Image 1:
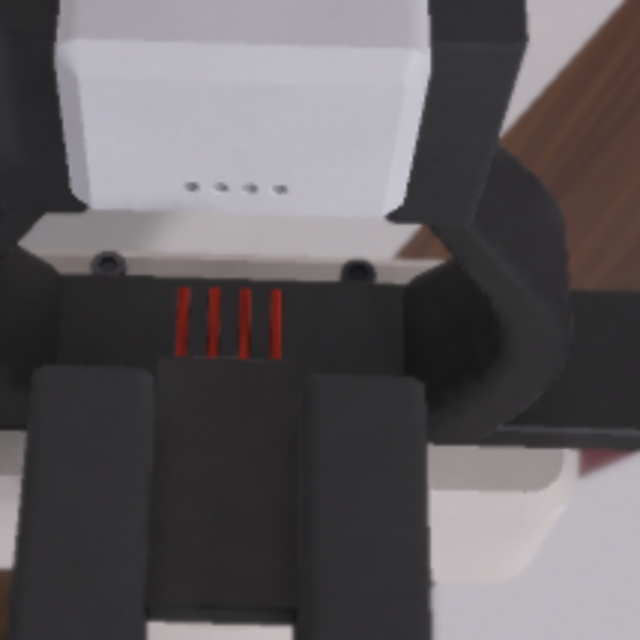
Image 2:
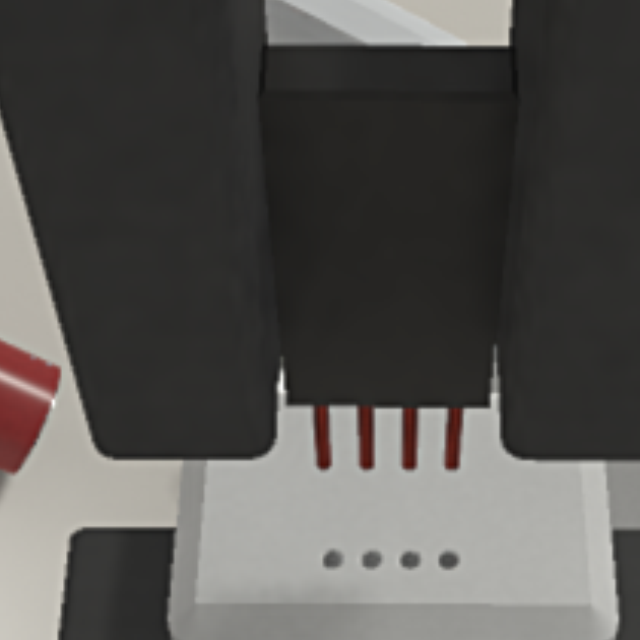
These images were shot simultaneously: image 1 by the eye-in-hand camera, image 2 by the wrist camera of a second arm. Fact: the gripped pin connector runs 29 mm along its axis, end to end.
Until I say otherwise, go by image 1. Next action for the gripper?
It's lined up and straight, so slide it straight in.
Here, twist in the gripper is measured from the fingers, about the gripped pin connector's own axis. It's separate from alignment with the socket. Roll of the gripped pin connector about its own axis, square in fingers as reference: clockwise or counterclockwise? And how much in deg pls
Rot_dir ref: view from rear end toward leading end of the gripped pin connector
0 degrees
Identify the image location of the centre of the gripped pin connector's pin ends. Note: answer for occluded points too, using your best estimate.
(230, 291)
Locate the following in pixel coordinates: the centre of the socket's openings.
(234, 189)
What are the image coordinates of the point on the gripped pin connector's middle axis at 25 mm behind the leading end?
(222, 570)
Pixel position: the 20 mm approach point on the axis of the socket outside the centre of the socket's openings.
(228, 391)
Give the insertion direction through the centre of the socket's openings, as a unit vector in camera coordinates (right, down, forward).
[0.04, -0.89, 0.46]
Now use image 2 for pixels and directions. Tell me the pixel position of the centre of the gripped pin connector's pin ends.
(387, 464)
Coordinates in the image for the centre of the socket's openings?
(390, 559)
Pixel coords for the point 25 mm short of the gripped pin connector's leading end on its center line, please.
(388, 135)
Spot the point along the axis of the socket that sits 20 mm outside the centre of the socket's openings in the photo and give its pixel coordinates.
(389, 359)
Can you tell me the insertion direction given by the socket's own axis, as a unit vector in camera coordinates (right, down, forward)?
[-0.01, 0.51, 0.86]
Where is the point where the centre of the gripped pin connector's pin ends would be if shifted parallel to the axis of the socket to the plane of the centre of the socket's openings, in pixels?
(388, 559)
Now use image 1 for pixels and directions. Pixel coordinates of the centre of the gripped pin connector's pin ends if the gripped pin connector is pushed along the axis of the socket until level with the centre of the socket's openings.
(233, 189)
